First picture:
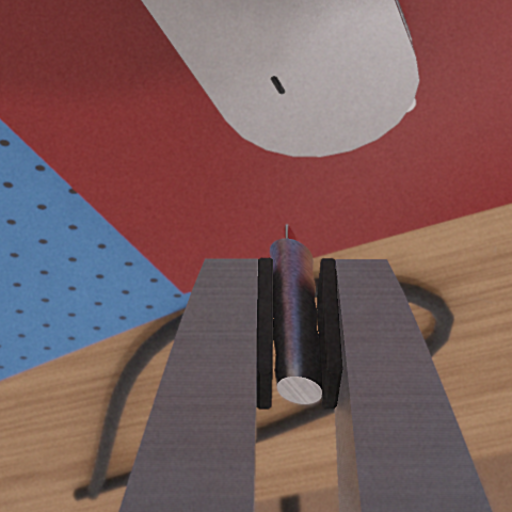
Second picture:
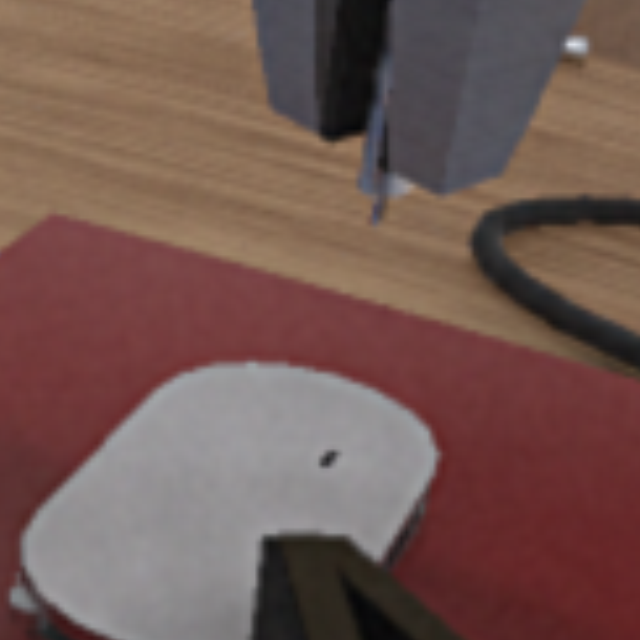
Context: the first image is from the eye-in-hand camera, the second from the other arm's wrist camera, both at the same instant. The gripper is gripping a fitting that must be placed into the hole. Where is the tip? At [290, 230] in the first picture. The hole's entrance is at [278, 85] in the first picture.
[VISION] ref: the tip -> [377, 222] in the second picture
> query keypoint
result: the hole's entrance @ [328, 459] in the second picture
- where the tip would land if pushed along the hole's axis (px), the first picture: [281, 92]
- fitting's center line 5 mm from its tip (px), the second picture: [384, 181]
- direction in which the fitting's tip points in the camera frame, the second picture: [-0.10, 0.84, 0.54]
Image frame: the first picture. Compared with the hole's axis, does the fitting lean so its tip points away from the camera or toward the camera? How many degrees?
0 degrees
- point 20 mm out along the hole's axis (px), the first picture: [283, 173]
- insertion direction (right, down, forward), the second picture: [-0.10, 0.84, 0.54]
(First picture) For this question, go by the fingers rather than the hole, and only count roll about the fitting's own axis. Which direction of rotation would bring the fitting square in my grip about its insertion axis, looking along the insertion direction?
Clockwise
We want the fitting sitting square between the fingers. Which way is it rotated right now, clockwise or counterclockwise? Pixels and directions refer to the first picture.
Right now it's rotated counterclockwise, by 22°.
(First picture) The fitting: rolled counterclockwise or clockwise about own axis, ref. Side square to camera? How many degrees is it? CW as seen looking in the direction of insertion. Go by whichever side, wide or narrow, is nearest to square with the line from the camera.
18 degrees counterclockwise
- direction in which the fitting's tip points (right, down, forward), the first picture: [-0.07, -0.78, 0.62]
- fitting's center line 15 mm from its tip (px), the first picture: [295, 318]
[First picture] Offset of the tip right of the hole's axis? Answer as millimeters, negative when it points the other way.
0.6
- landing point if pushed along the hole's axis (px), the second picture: [334, 452]
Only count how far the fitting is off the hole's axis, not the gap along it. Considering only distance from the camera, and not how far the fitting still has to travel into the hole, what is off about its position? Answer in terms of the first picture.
It is too far from the camera
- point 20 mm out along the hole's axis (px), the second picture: [357, 307]
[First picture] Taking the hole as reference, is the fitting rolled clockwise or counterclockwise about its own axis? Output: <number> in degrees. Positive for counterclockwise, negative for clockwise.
-2
